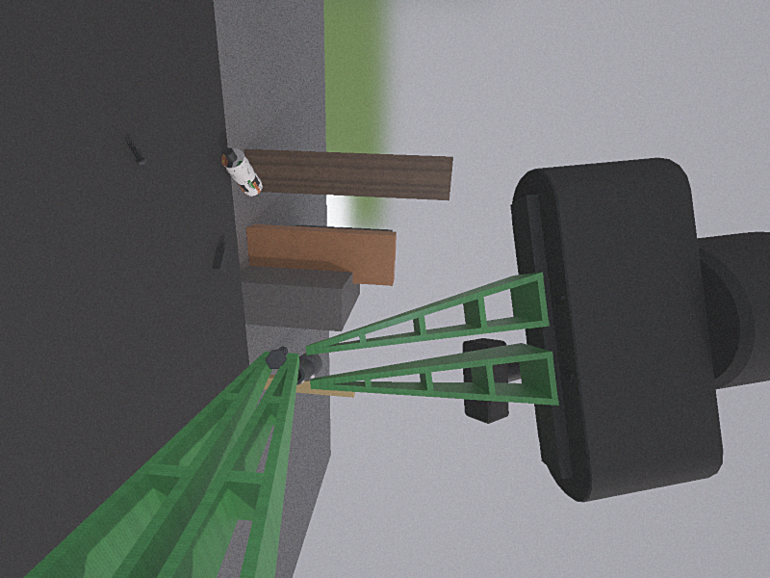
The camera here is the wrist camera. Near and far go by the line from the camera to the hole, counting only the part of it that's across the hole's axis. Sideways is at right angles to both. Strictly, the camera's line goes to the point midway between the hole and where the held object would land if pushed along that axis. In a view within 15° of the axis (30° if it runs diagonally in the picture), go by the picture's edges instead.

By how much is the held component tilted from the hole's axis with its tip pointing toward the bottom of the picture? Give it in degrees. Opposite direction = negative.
-6

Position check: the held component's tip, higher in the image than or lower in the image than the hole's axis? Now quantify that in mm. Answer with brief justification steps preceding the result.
Tip at (283, 351), hole at (295, 375)
Gap along the axis ≈ 2.0 mm
Pushed straight in, it lands at (284, 350)
Its miss has a component of 26.7 px toward the top of the picture
Scale that way ≈ 2.48 px/mm
Offset = 26.7 / 2.48 = 10.8 mm
Answer: Higher, 10.8 mm

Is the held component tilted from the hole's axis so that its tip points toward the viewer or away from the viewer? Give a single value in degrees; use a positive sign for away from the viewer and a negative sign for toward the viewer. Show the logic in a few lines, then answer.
If it were straight, the held component would be seen about 21° from end-on
It's seen about 12° from end-on
Its rear end leans 21 - 12 = 9° toward the viewer, so its tip points away from the viewer
Answer: 9

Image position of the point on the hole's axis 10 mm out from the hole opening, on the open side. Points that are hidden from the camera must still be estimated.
(287, 380)

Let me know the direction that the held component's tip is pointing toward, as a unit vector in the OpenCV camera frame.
[-0.14, 0.01, 0.99]
